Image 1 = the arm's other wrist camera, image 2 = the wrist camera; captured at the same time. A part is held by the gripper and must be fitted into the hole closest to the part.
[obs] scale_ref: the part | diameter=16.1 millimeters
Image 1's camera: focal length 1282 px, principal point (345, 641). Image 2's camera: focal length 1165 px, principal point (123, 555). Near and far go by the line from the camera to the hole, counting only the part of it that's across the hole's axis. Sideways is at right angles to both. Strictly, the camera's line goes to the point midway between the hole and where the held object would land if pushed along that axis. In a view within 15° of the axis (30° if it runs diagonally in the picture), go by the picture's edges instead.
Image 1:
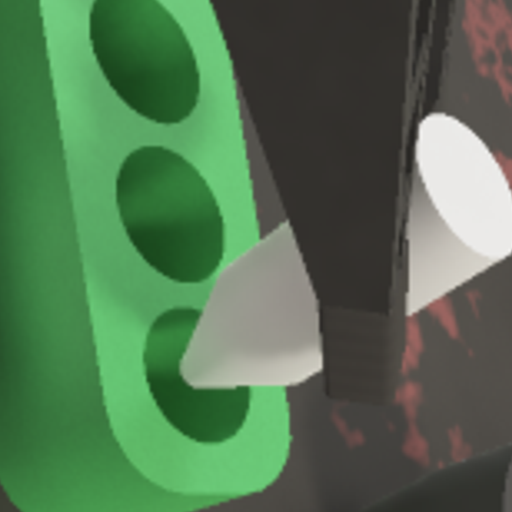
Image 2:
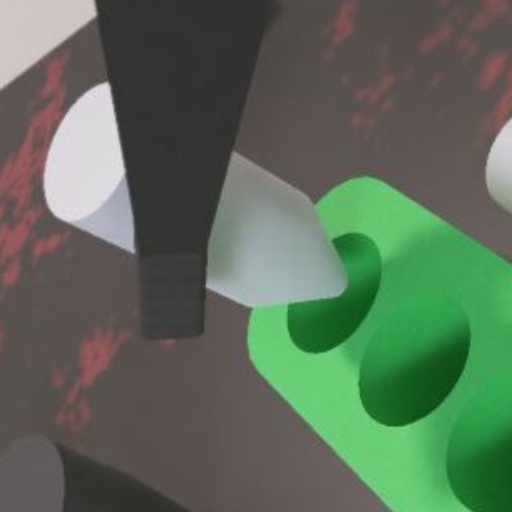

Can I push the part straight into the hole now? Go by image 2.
Not yet. Tilt the part's tail end 8° farther from the camera, pivoting on its tip. Shift the part 1 mm down in the image. Then push it straight in.
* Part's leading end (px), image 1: (192, 372)
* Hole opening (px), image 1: (199, 375)
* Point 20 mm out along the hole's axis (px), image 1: (308, 329)
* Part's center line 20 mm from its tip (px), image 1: (297, 302)
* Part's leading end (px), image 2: (336, 283)
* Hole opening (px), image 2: (332, 293)
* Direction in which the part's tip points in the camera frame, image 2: [0.73, 0.17, 0.66]
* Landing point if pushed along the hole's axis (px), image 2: (338, 284)
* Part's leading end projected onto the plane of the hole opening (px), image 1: (190, 373)
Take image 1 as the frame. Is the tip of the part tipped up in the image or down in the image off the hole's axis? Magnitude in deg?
8° down
